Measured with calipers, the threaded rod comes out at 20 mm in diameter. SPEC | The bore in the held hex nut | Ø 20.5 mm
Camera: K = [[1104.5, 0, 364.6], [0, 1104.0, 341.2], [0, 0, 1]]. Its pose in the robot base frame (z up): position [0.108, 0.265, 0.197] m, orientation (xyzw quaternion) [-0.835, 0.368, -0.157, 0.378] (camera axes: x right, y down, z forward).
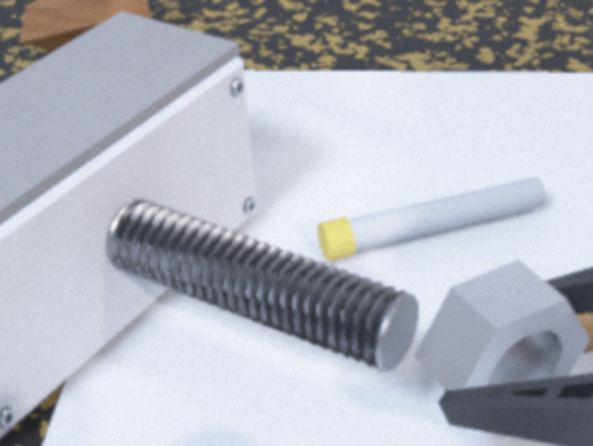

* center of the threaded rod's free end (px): x=400, y=333
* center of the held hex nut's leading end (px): x=480, y=326
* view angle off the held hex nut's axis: 54 degrees
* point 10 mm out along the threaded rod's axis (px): x=439, y=348
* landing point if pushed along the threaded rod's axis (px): x=423, y=306

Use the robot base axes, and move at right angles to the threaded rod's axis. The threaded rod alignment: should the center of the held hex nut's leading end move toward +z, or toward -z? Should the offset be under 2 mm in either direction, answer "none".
none

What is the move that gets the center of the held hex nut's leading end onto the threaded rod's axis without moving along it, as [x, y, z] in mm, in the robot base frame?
[-10.7, -2.4, -0.3]

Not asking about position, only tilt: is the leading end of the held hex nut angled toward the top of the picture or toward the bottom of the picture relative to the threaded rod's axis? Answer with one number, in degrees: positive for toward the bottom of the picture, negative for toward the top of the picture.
-19

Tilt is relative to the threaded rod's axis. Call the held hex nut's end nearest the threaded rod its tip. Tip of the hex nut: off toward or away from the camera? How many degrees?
Away, 21°

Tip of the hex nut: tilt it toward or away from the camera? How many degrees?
Toward, 21°

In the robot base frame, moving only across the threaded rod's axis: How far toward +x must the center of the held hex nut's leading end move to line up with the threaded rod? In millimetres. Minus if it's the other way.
-10.7

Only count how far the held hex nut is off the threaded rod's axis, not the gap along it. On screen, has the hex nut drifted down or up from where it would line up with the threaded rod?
Up

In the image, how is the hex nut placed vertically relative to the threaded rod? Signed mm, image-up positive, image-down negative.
+7.9 mm

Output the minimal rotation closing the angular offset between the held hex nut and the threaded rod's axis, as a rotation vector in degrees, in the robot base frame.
[0, 0, 28]

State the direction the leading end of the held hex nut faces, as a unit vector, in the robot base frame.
[0.27, 0.96, 0.00]

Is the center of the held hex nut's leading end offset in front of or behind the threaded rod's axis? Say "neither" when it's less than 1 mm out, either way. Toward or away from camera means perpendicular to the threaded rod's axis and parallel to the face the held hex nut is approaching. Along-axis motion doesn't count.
behind

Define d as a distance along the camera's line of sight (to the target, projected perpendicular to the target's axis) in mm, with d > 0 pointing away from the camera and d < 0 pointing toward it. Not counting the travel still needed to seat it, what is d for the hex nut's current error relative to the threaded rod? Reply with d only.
7.7
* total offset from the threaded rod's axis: 11.0 mm
